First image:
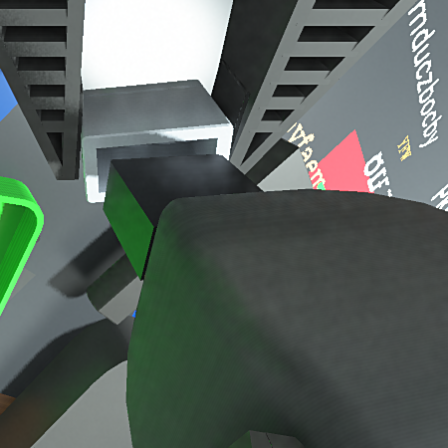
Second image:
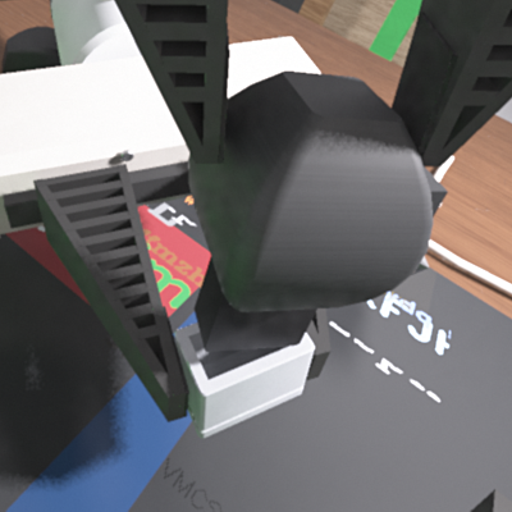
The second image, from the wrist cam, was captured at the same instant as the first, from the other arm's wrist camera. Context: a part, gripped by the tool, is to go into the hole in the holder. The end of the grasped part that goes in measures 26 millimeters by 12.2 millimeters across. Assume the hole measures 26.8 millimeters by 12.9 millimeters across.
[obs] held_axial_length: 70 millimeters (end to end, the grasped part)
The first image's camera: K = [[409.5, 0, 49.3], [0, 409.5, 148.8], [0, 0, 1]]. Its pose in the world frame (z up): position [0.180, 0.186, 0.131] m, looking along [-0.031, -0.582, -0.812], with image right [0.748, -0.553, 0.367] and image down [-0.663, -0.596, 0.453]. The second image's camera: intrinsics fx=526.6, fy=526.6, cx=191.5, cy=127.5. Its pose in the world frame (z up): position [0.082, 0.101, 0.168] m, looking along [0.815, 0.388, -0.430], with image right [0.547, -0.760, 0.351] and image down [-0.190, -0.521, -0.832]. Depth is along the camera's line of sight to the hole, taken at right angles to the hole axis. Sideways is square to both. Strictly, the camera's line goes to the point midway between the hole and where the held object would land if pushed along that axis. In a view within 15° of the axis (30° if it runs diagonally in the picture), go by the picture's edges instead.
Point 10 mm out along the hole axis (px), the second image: (246,317)
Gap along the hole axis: 5 mm
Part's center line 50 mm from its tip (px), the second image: (306,178)
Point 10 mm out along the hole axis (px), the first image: (165,194)
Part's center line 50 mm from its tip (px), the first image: (348,413)
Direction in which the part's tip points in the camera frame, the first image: [-0.22, -0.49, 0.85]
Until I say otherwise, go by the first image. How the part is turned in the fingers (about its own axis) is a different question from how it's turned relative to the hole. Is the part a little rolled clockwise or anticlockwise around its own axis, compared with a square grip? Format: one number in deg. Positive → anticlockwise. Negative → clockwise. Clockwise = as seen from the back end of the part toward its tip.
13
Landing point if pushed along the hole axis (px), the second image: (243,339)
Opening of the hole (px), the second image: (243,339)
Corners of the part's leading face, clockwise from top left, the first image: (111,159), (216,153), (203,196), (103,204)
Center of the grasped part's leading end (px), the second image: (245,329)
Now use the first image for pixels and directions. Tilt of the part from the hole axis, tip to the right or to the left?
Left
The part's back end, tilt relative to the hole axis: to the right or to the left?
Right
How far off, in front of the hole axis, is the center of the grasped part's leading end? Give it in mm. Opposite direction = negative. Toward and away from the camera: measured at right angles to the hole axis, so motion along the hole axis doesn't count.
0
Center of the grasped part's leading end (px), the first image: (160,179)
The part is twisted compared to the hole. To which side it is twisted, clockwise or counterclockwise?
Clockwise
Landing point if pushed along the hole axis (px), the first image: (155,166)
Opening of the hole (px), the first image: (155,166)
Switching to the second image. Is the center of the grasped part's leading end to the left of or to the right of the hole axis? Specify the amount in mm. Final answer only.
0 mm
